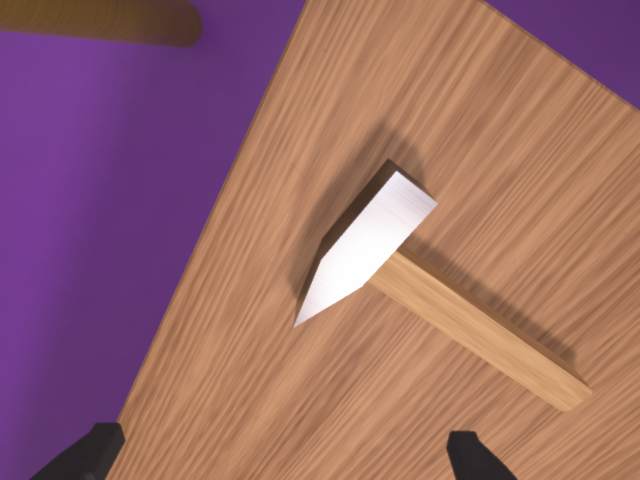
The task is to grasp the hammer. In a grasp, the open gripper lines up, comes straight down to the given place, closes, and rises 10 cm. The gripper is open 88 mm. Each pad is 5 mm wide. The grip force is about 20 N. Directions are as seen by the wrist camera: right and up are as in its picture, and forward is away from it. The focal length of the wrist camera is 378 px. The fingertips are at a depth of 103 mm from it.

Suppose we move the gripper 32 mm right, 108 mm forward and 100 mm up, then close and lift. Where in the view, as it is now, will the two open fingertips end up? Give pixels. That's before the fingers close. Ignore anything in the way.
(282, 154) and (440, 156)

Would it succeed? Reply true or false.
false

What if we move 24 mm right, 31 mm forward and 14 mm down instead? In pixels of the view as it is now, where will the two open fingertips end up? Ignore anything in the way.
(237, 427) and (487, 433)

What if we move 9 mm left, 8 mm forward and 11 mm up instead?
(108, 378) and (407, 385)

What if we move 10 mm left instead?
(89, 431) and (411, 439)

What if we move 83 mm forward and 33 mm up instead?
(211, 279) and (390, 282)
